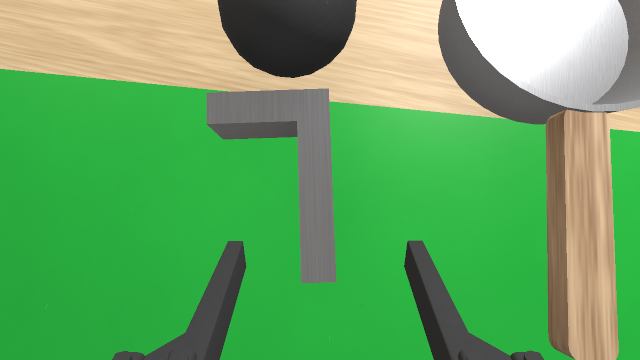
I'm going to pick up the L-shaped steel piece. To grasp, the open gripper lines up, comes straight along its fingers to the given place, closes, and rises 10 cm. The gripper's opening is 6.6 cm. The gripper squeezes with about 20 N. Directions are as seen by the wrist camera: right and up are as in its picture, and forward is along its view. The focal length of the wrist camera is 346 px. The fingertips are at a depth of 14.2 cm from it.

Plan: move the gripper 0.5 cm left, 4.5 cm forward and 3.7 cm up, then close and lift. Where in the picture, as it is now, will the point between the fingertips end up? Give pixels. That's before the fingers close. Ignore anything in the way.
(315, 167)

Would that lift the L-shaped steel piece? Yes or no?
Yes
